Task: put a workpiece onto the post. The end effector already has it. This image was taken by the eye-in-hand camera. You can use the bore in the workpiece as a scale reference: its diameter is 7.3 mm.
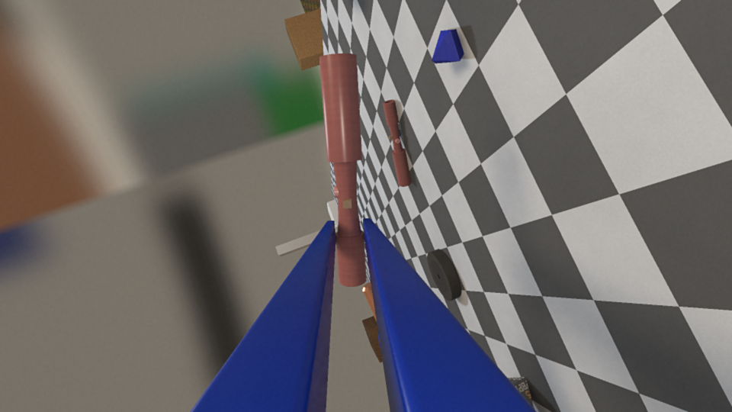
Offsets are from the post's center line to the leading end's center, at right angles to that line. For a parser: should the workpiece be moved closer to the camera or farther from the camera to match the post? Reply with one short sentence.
It should be moved farther from the camera.
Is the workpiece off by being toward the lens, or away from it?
Toward the lens, 5 mm.
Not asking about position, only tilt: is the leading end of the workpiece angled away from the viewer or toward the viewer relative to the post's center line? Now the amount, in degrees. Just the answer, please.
away, 7°
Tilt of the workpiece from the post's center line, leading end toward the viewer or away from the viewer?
away
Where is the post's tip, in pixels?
(368, 284)
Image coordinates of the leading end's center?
(352, 280)
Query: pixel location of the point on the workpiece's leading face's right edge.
(366, 279)
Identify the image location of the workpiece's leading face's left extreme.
(339, 282)
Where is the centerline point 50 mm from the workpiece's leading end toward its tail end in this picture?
(344, 157)
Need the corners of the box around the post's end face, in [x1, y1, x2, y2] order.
[363, 281, 374, 287]
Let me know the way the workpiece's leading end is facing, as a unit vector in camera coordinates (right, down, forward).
[0.06, 0.97, 0.23]
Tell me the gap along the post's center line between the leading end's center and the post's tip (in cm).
0.6 cm
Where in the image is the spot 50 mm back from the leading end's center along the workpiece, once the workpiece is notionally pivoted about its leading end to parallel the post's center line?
(301, 167)
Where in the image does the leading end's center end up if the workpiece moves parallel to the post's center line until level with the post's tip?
(358, 293)
